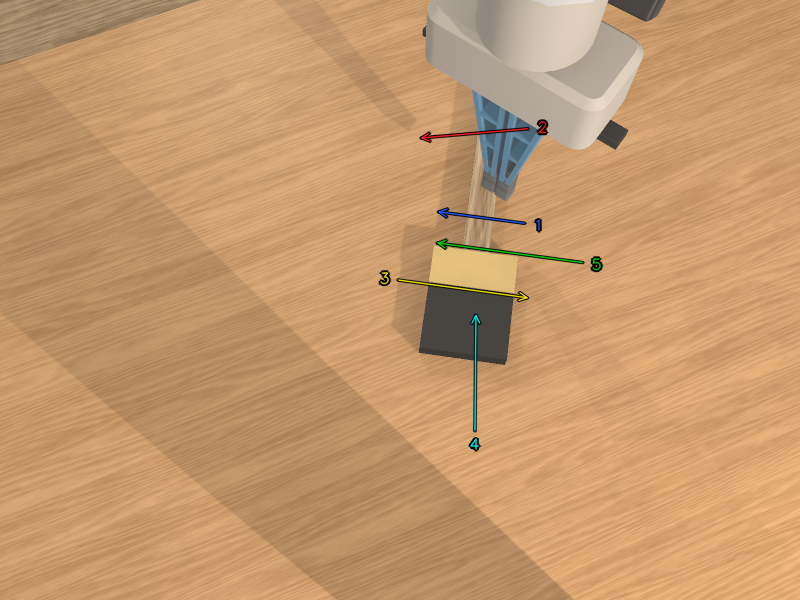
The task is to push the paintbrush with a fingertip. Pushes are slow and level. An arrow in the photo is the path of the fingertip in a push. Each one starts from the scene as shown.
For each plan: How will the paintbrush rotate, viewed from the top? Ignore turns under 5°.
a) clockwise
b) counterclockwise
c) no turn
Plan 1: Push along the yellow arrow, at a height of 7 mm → b
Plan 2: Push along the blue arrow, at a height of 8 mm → b
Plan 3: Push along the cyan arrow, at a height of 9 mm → c
